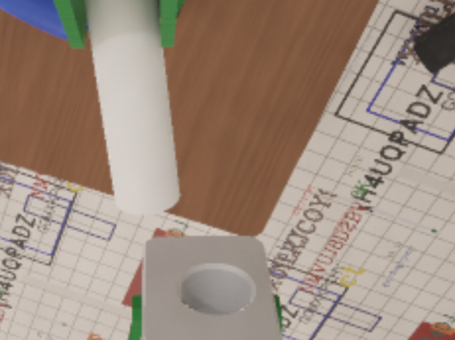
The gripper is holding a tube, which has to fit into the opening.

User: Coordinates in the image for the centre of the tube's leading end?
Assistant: (147,198)
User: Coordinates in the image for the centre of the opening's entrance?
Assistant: (215,288)
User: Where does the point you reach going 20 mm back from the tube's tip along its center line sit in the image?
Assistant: (137,119)
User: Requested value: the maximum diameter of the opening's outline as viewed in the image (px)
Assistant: 72
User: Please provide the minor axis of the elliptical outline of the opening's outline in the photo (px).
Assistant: 46
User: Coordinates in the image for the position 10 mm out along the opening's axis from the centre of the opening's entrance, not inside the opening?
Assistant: (217,255)
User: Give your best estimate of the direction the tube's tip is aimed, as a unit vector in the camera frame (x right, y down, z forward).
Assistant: [0.12, 0.89, 0.43]
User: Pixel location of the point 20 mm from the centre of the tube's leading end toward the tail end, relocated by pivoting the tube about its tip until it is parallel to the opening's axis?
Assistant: (146,121)
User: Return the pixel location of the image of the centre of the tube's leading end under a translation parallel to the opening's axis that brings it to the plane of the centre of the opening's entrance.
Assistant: (149,286)
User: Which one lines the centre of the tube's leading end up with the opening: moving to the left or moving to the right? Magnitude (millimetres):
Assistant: 16.3 mm right
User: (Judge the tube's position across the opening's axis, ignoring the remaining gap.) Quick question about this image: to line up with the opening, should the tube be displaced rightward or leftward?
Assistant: It should be displaced rightward.
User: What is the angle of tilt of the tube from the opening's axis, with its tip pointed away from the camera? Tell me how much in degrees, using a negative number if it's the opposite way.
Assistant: -3.5
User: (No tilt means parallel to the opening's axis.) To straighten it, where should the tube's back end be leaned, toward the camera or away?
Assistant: It should be leaned toward the camera.
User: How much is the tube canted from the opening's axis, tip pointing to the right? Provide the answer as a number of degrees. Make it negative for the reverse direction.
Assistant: 6.0
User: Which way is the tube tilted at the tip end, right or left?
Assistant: Right
